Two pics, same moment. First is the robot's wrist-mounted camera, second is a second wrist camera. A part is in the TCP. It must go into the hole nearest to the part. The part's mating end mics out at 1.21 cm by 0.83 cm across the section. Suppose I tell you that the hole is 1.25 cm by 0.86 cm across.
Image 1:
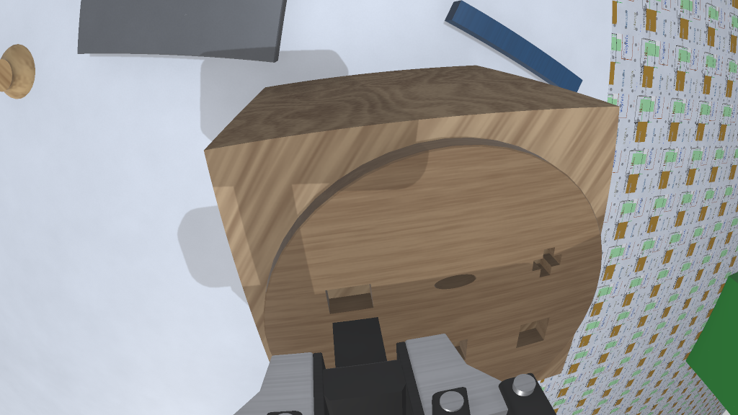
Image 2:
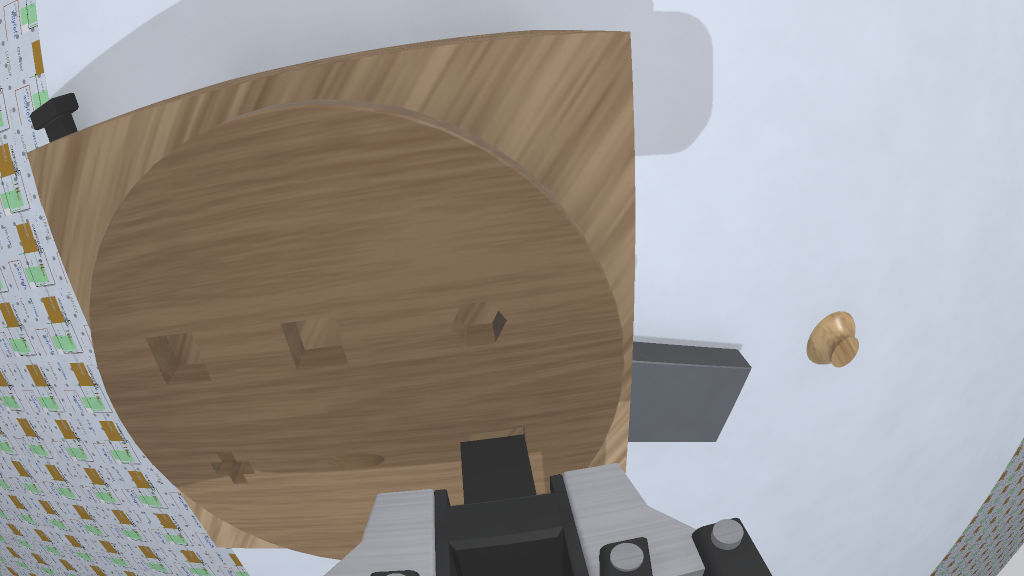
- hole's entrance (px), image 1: (349, 299)
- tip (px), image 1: (356, 330)
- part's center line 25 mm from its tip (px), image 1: (367, 406)
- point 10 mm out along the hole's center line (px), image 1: (353, 323)
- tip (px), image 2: (494, 453)
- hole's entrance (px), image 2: (496, 446)
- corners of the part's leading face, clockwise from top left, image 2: (460, 442), (524, 434), (526, 464), (465, 472)
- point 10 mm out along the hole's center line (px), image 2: (501, 481)
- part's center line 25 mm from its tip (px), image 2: (509, 559)
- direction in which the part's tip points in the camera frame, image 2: [-0.11, -0.43, 0.89]
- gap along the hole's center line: 7.4 mm
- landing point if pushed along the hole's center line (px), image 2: (491, 428)
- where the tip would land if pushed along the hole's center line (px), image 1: (354, 313)

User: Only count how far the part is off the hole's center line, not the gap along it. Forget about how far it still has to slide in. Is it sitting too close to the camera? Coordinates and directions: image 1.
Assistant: No

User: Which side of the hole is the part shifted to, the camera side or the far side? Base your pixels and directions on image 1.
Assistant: The far side, 5.3 mm.

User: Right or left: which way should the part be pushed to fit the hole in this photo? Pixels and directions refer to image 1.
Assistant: It should be pushed to the left.

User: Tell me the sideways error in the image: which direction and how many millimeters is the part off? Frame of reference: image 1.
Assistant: Right, 0.6 mm

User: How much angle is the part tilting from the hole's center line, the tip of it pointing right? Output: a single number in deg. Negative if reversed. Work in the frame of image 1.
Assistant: 1

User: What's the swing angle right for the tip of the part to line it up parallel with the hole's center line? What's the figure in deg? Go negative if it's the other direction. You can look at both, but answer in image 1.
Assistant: -1

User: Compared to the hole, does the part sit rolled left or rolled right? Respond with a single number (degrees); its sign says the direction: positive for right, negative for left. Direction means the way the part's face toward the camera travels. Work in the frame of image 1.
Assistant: 1

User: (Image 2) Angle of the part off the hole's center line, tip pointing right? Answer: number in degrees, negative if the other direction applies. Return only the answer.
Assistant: -1
